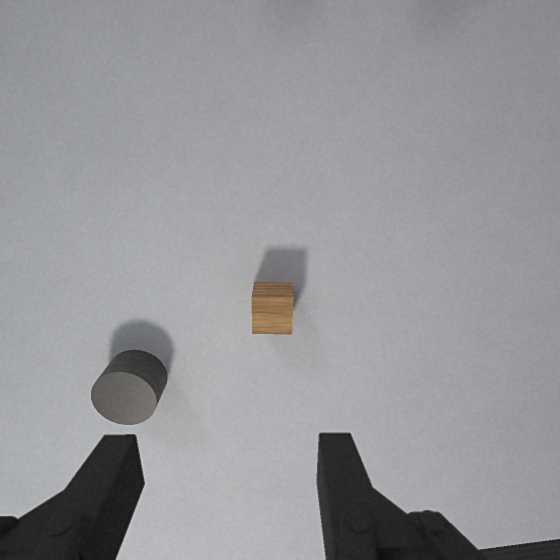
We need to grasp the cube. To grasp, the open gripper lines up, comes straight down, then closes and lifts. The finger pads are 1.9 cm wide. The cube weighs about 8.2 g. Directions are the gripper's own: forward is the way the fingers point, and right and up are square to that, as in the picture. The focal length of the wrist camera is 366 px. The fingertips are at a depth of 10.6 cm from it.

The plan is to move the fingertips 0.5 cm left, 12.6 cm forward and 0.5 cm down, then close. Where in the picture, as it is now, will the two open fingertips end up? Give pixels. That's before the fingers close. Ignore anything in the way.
[204, 298] and [287, 297]

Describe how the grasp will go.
A finger hits the cube on the way in.

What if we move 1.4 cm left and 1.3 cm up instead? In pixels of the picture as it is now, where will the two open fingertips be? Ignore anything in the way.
[85, 426] and [270, 425]

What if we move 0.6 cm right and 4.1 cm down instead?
[177, 555] and [332, 553]

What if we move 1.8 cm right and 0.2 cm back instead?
[200, 466] and [380, 465]

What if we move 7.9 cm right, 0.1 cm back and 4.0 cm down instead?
[398, 552] and [552, 551]
